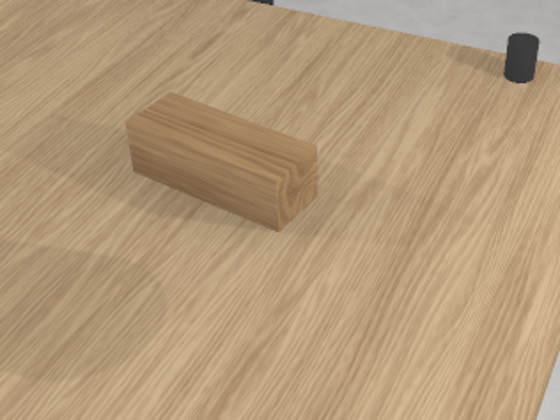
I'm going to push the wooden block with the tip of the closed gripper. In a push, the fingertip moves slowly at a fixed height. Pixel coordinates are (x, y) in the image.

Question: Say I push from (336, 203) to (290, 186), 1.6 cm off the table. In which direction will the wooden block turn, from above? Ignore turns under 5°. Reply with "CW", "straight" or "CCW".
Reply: straight
